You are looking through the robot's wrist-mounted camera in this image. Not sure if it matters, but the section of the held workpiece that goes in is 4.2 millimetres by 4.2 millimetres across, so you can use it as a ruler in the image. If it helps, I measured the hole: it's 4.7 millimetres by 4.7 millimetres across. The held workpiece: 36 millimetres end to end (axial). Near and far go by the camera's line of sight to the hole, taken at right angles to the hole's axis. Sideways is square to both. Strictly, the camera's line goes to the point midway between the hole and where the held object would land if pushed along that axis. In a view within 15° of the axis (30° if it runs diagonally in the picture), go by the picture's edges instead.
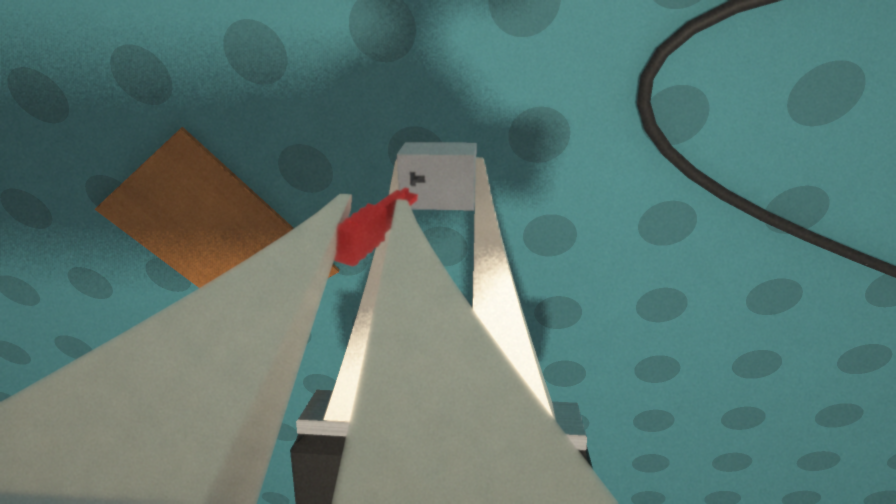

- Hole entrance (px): [417, 179]
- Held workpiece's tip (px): [411, 195]
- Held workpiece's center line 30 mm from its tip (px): [357, 237]
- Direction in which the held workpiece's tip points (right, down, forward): [0.37, -0.42, 0.83]
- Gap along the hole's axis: 11.9 mm
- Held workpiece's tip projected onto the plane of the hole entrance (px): [417, 182]
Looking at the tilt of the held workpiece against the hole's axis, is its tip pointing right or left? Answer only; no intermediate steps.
Right
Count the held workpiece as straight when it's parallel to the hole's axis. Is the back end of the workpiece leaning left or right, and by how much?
Left, 14°
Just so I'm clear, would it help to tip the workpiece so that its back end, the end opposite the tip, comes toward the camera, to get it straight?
Yes
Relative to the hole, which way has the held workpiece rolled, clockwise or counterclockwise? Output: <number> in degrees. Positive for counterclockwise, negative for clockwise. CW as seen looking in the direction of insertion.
-8
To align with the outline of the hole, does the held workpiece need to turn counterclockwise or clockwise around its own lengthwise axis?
Counterclockwise
